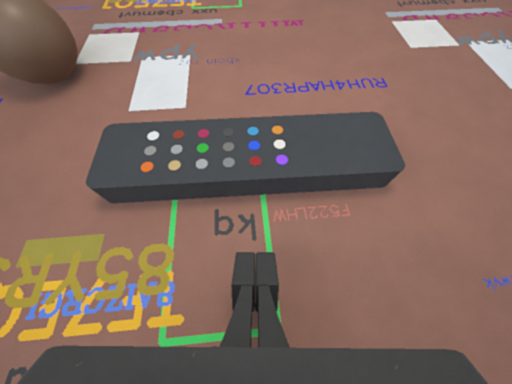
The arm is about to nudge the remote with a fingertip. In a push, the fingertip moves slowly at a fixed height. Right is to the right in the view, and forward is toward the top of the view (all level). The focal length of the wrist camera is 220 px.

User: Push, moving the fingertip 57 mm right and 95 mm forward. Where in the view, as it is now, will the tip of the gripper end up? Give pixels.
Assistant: (337, 124)

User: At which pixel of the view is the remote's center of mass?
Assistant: (248, 155)

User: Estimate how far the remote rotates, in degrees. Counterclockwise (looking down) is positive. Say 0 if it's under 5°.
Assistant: 25

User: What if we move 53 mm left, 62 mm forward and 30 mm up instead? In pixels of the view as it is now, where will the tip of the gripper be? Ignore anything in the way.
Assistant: (151, 128)

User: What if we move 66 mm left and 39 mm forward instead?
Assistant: (140, 195)

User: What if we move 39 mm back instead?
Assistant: (255, 362)

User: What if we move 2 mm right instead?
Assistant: (259, 265)
